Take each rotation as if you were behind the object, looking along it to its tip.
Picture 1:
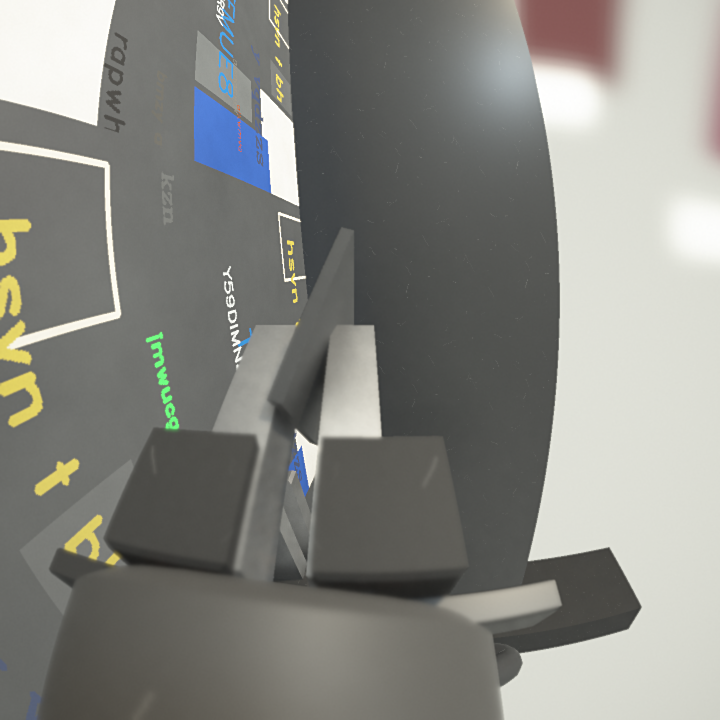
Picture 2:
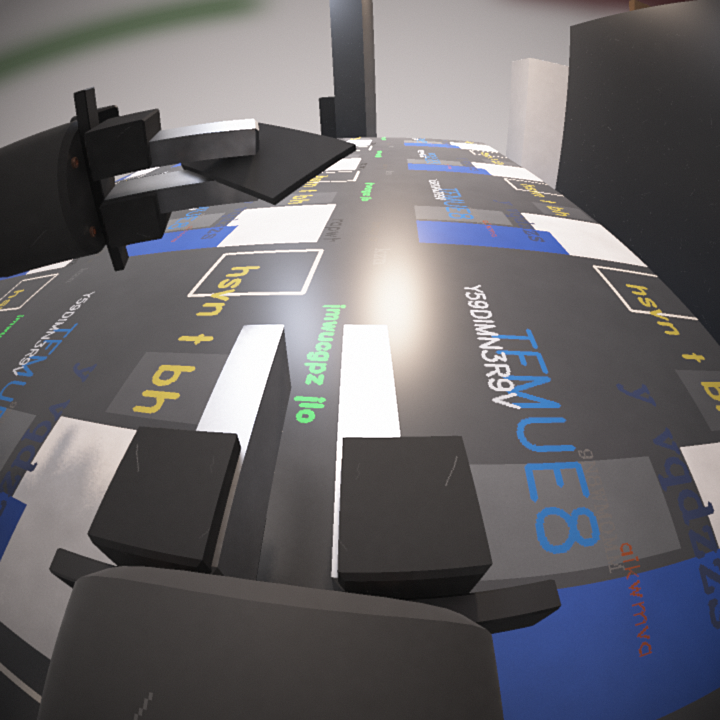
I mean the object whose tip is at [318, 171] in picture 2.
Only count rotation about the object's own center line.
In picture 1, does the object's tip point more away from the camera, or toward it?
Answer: Away
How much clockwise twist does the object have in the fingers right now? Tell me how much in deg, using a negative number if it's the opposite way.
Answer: 18
